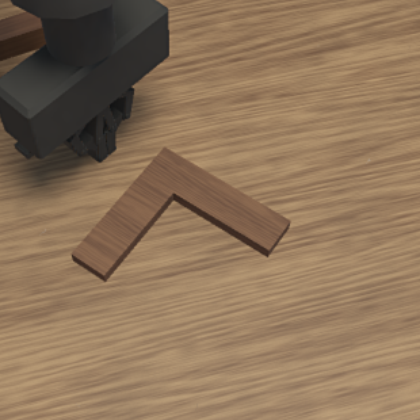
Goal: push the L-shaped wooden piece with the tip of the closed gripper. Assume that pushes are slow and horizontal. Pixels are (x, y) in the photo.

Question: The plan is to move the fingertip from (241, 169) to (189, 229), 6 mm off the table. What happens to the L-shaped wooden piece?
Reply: It slides, and turns clockwise by about 20° (seen from above).
